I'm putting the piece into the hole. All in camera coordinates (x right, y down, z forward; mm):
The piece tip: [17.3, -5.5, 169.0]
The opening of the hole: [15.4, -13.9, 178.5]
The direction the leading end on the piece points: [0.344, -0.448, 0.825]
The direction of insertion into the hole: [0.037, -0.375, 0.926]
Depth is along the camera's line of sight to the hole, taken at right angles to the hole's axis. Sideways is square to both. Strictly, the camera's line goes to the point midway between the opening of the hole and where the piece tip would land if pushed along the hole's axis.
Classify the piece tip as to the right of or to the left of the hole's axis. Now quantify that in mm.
right, 1 mm

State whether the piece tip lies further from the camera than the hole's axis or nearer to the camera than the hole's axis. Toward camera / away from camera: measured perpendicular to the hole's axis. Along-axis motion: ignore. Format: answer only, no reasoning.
further

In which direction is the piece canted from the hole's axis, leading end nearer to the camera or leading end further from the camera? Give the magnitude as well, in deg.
nearer, 2.9°

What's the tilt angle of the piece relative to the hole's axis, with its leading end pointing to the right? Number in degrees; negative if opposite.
+18.9
